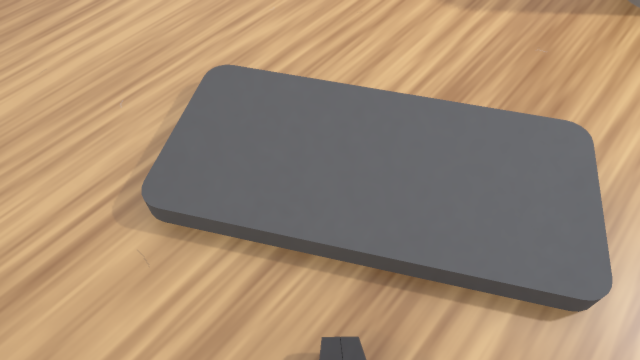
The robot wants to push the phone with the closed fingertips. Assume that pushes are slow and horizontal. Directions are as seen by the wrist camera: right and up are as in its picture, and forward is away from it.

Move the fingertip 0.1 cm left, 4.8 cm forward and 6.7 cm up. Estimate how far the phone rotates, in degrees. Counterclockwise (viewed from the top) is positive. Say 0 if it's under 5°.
-23
